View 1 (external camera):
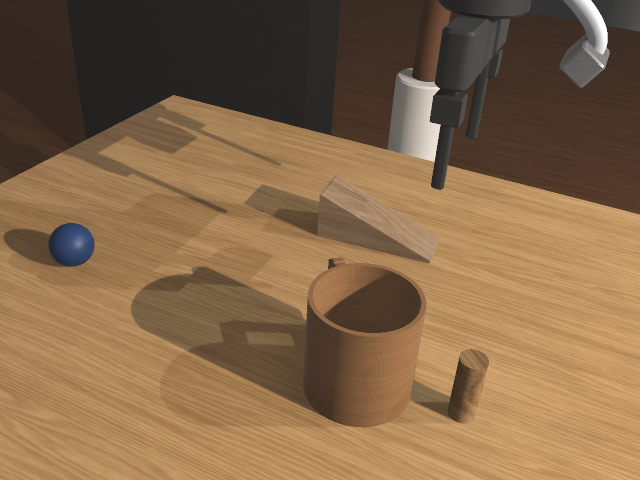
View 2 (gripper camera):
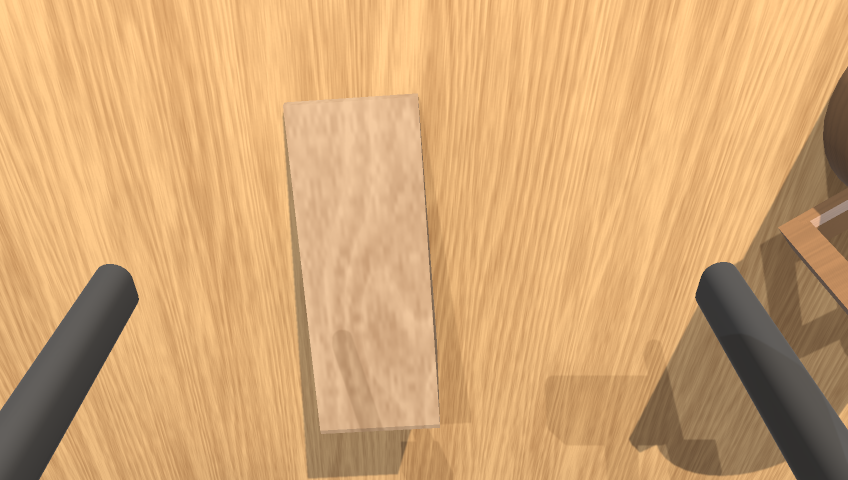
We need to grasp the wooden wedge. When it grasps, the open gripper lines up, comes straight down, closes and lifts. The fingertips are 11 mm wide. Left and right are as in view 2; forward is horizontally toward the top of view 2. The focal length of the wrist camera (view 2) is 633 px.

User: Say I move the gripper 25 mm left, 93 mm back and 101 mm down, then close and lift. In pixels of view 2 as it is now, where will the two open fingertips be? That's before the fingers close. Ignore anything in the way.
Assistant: [224, 307] and [487, 306]

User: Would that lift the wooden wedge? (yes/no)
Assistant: yes

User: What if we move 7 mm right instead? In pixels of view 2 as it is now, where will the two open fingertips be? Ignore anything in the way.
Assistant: [175, 282] and [732, 280]

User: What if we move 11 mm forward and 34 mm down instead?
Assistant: [180, 148] and [652, 147]

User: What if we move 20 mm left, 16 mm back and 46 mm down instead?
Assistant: [140, 220] and [542, 219]
